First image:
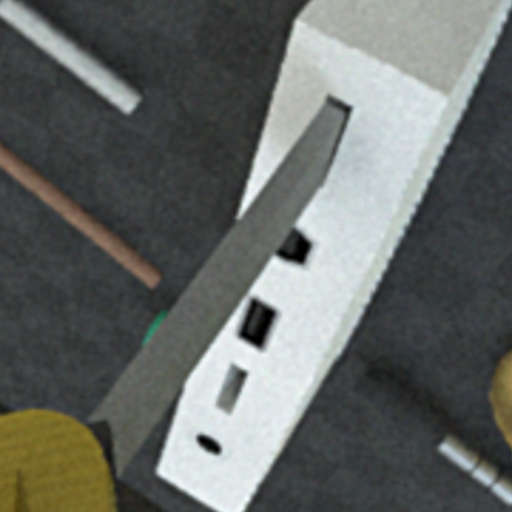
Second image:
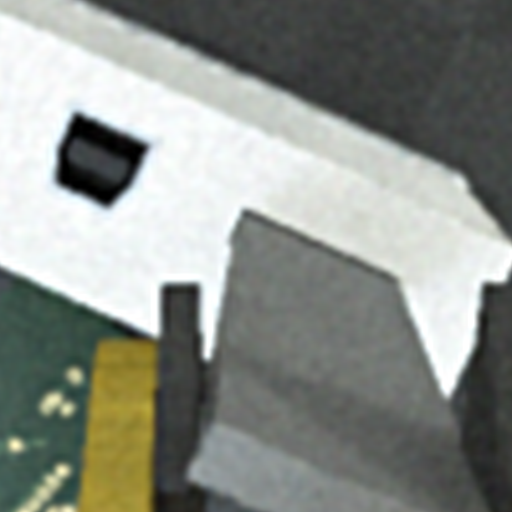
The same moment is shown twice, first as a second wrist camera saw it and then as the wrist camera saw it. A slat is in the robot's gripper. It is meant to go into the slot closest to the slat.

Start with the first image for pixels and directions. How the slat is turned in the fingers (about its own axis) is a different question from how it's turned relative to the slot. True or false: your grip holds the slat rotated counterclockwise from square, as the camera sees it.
False
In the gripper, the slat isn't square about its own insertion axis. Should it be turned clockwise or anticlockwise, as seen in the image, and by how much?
anticlockwise, 25°
